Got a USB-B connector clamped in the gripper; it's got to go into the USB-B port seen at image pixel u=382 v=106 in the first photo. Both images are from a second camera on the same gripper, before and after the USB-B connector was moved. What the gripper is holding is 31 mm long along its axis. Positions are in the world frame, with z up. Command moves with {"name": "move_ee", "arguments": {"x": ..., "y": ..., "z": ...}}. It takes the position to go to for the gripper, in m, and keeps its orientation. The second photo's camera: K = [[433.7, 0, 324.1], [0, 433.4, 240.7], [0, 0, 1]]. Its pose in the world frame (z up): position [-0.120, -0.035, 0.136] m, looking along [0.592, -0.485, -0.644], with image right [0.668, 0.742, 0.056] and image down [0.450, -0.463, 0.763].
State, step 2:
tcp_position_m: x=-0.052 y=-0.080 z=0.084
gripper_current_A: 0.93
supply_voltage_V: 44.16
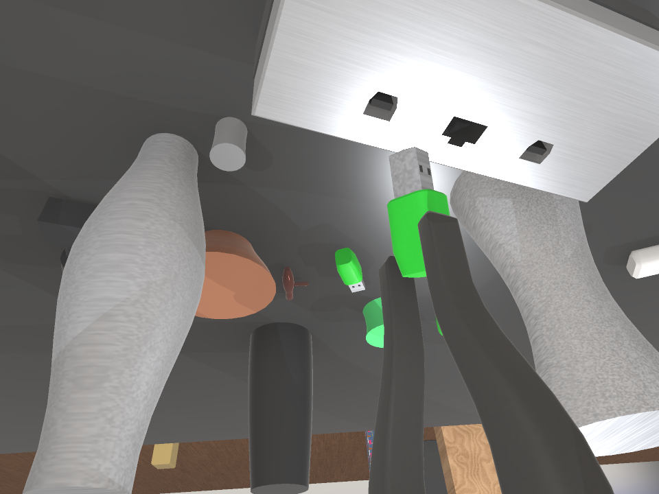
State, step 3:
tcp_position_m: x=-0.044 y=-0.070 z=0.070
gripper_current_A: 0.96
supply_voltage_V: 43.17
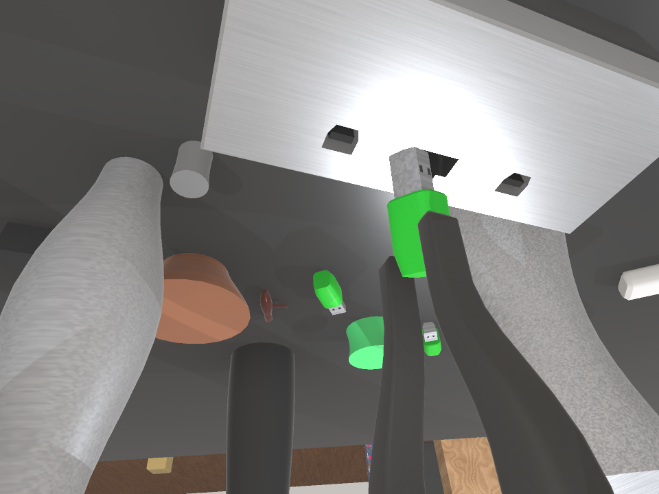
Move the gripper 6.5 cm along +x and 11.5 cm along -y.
{"name": "move_ee", "arguments": {"x": 0.021, "y": -0.185, "z": 0.070}}
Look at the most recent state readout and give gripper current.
0.96 A
